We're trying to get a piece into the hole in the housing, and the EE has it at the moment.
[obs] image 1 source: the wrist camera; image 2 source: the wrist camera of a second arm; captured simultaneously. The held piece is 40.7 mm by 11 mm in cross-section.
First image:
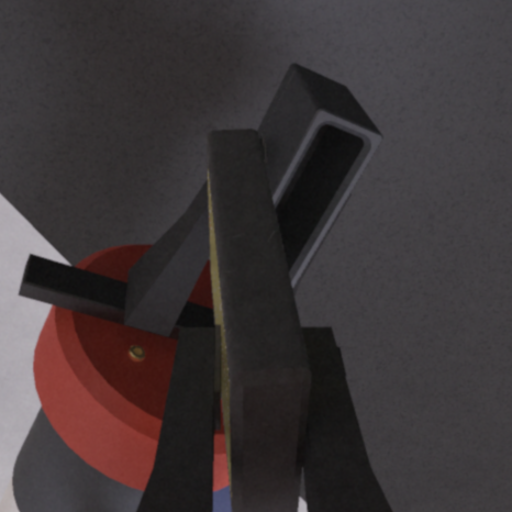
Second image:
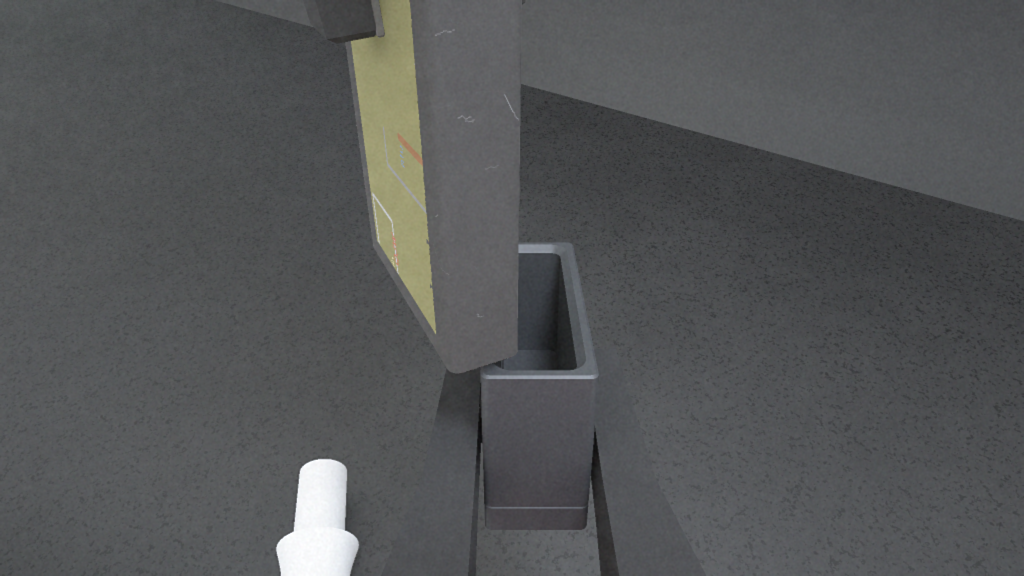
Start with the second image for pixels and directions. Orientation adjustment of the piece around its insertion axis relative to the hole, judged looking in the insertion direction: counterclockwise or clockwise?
clockwise
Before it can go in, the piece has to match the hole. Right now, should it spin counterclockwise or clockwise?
clockwise
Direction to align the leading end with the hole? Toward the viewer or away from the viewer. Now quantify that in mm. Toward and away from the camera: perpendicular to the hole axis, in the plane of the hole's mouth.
Away, 3.7 mm
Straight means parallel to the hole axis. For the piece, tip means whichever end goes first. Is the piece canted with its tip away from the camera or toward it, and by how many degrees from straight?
Tip away from the camera, 6°
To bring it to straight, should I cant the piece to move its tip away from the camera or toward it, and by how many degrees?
Tip toward the camera, 6°
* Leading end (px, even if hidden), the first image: (232,207)
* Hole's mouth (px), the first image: (302,210)
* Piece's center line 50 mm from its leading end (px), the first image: (255,370)
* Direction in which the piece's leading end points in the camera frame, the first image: [-0.09, -0.64, 0.76]
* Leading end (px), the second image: (437,299)
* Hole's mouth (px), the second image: (534,296)
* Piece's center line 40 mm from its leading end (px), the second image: (419,54)
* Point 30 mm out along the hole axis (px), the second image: (538,126)
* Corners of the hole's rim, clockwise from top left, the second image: (503,247), (560,247), (578,365), (500,365)
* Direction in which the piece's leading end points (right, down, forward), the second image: [-0.01, 0.82, 0.57]
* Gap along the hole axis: 2.1 mm
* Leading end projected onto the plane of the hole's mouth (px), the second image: (438,309)
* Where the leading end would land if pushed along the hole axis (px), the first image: (231,202)
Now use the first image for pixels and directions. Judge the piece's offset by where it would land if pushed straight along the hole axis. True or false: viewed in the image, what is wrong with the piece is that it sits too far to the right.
False
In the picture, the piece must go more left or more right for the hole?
More right
